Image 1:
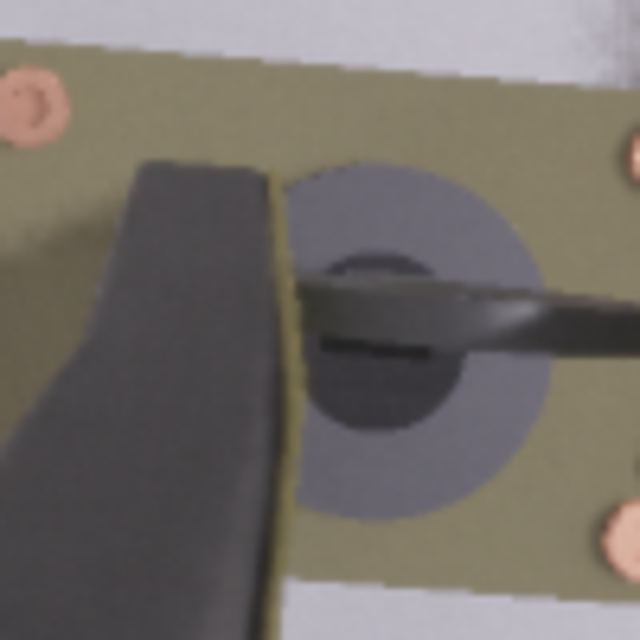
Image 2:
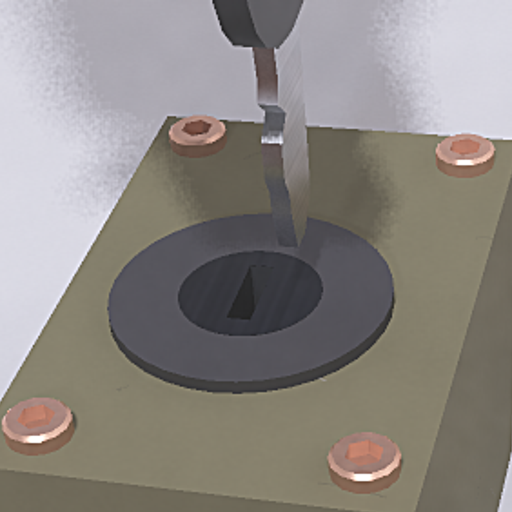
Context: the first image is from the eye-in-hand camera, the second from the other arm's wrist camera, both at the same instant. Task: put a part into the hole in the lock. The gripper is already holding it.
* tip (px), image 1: (395, 286)
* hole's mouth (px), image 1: (377, 342)
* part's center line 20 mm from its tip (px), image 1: (427, 300)
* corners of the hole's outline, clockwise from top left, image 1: (322, 322), (434, 331), (432, 361), (319, 352)
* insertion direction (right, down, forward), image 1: [-0.03, 0.04, 1.00]
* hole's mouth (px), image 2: (250, 292)
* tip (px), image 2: (292, 239)
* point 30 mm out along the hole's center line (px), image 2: (220, 12)
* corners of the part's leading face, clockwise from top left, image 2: (285, 231), (304, 233), (298, 247), (278, 246)
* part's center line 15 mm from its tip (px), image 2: (280, 99)
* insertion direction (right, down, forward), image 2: [0.06, 0.72, 0.69]
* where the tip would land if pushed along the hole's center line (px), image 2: (296, 298)
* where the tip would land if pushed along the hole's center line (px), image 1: (385, 281)

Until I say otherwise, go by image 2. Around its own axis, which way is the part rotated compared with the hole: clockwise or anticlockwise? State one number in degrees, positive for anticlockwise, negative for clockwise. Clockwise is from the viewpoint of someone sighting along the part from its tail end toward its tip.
0.0

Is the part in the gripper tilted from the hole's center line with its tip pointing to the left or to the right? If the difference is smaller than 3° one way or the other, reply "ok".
ok

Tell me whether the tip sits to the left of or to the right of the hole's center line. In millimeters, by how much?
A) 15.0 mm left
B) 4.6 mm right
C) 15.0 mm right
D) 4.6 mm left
B

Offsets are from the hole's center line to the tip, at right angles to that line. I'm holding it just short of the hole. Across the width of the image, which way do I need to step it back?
To the left.

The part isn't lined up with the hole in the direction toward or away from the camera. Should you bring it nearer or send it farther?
Farther

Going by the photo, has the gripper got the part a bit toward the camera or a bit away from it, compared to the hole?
A bit toward the camera, 1.8 mm.

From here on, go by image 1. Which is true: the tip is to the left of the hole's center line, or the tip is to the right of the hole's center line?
right
